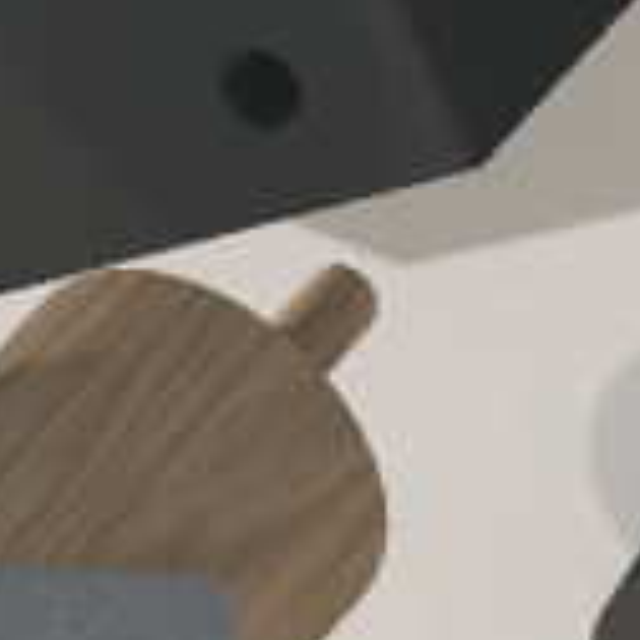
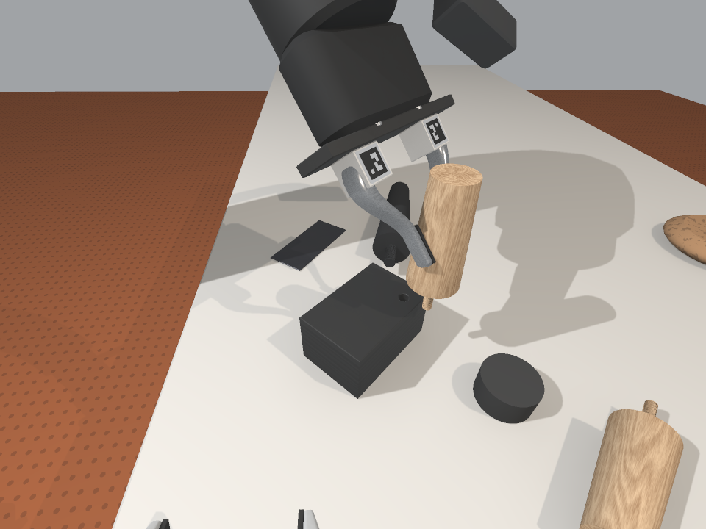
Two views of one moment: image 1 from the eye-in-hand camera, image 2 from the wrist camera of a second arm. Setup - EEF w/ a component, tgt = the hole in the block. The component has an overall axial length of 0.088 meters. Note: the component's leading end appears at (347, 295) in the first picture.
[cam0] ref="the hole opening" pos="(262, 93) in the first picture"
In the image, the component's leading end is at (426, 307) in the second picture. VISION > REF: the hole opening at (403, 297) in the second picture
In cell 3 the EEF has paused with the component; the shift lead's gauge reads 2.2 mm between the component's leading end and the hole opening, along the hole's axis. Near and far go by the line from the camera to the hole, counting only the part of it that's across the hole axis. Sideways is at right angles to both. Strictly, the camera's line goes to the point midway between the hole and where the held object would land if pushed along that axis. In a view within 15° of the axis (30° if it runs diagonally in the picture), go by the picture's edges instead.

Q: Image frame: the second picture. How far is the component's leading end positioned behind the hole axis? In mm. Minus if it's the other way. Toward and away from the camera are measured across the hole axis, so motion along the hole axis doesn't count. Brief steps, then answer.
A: The second picture: leading end at (426, 307), hole at (403, 297)
The first picture: leading end at (347, 295), hole at (262, 93)
Let g be the gap along the axis, d the offset away from the second picture's camera, and s the offset to the right in the second picture
s ≈ 15.1 mm
In the second picture it looks -3.7 mm out along the axis: 0.72 g + 0.7 d - 0.03 s = -3.7
In the first picture it looks 5.2 mm out along the axis: 0.67 g - 0.74 d - 0.09 s = 5.2
Solving: g = 2.2 mm, d = -6.9 mm
=> -6.9
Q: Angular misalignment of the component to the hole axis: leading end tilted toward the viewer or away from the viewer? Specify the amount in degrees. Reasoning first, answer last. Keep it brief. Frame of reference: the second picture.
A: If it were straight, the component would be seen about 45° from end-on
It's seen about 45° from end-on
Its rear end leans 45 - 45 = 0°
=> 0°
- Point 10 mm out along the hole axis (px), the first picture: (193, 156)
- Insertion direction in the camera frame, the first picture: [0.48, -0.62, 0.62]
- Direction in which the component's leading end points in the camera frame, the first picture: [0.48, -0.62, 0.62]
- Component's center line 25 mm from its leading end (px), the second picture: (433, 277)
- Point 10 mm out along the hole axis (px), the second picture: (405, 286)
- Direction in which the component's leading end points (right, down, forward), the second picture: [-0.02, 0.77, 0.64]
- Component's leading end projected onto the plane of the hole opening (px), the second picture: (426, 309)
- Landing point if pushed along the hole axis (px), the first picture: (361, 281)
